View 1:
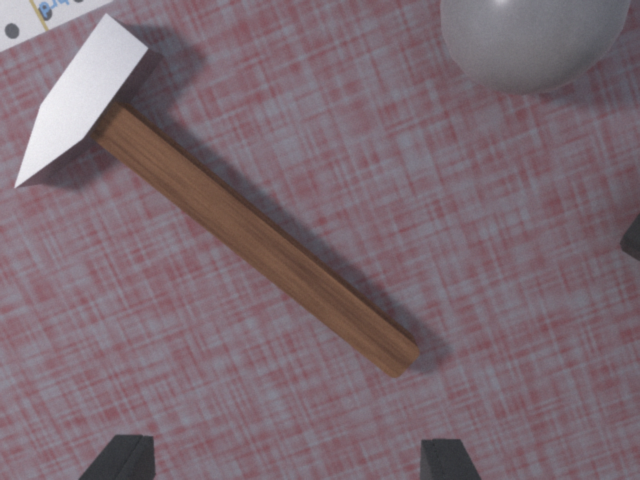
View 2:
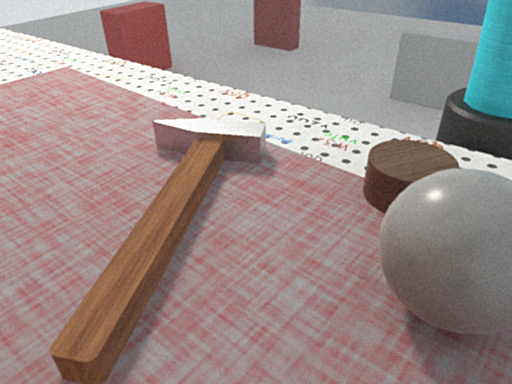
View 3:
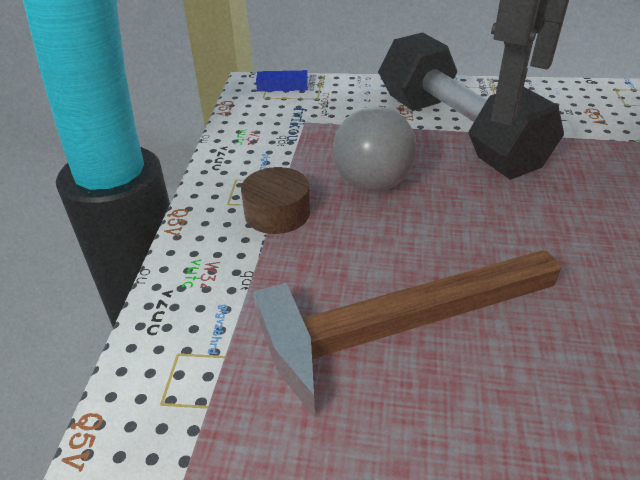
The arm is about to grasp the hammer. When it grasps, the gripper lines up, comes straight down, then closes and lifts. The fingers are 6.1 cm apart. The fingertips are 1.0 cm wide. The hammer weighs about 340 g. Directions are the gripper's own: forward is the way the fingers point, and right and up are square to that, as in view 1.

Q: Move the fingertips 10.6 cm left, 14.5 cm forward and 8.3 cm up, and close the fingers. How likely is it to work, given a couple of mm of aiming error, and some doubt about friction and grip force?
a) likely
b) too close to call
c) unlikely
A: a
